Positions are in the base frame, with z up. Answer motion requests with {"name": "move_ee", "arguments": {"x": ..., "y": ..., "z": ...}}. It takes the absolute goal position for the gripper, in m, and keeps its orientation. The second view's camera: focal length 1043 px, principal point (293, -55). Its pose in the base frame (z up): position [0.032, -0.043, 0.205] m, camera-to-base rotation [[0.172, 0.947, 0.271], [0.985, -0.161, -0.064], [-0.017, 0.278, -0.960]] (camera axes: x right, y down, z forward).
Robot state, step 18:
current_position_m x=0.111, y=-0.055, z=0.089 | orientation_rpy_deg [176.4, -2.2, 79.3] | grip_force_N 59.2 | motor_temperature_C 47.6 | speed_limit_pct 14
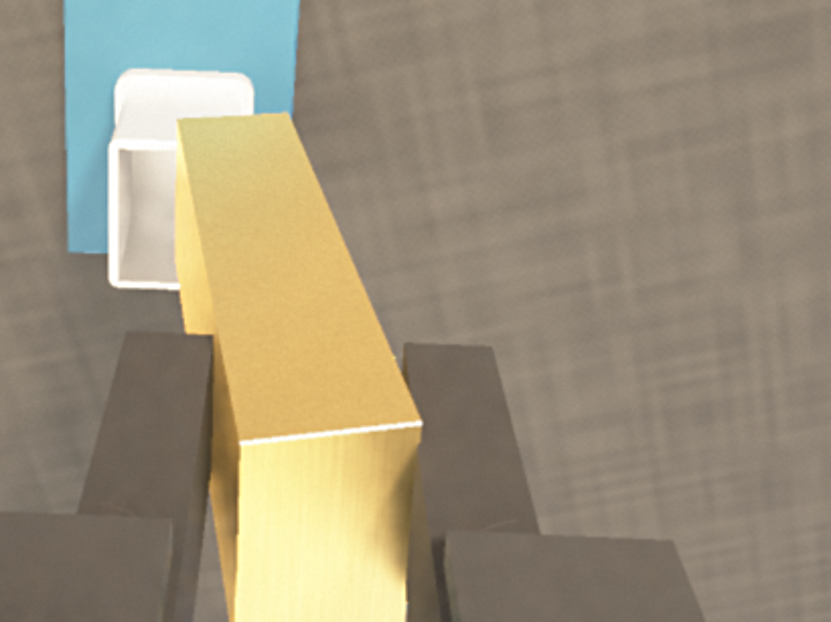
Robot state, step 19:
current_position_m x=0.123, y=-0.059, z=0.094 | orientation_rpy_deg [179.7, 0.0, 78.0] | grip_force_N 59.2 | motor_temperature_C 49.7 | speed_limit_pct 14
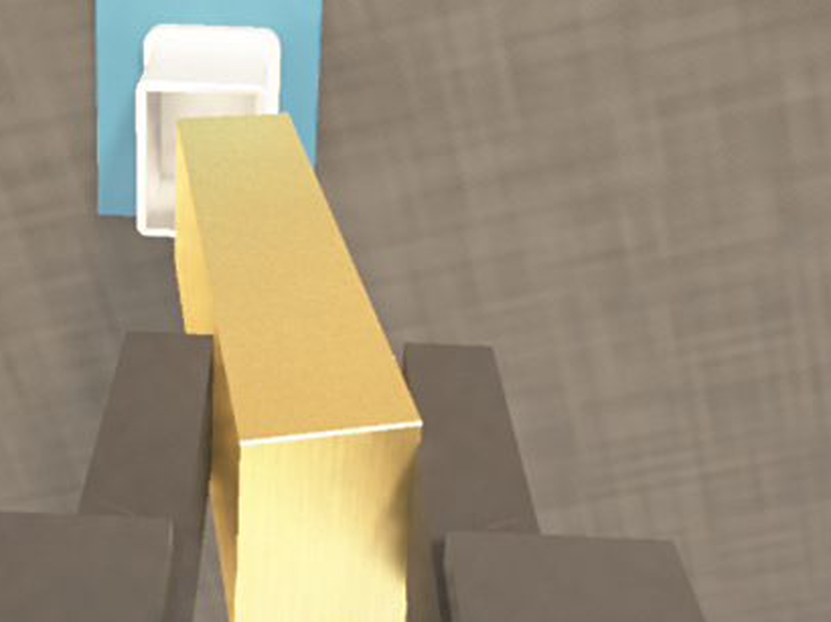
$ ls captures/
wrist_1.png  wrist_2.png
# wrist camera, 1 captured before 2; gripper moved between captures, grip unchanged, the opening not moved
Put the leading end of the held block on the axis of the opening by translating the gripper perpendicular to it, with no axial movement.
{"name": "move_ee", "arguments": {"x": 0.123, "y": -0.066, "z": 0.094}}
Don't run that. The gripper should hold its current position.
{"name": "move_ee", "arguments": {"x": 0.123, "y": -0.059, "z": 0.094}}
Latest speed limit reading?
14%
